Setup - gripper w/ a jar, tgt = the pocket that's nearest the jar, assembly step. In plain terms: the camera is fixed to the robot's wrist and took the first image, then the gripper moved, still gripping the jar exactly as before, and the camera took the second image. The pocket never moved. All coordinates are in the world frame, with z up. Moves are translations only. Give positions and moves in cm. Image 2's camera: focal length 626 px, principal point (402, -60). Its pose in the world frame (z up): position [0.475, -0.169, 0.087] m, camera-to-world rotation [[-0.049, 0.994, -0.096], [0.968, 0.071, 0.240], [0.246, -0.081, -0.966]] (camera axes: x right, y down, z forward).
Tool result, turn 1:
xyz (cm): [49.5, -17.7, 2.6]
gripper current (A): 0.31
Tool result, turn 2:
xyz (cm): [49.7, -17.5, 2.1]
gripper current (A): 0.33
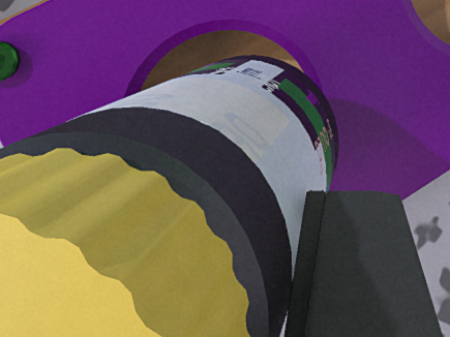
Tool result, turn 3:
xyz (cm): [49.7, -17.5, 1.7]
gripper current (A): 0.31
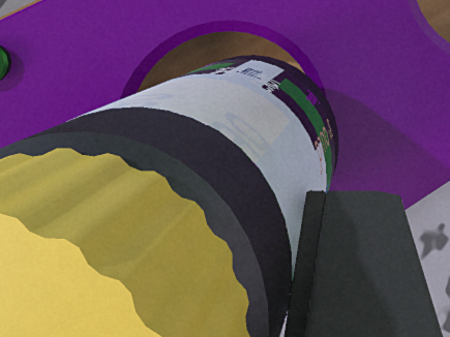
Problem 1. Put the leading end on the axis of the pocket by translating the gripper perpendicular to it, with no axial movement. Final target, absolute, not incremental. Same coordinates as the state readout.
[49.5, -17.9, 1.7]
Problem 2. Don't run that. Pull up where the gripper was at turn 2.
[49.7, -17.5, 2.1]
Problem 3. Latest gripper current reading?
0.31 A
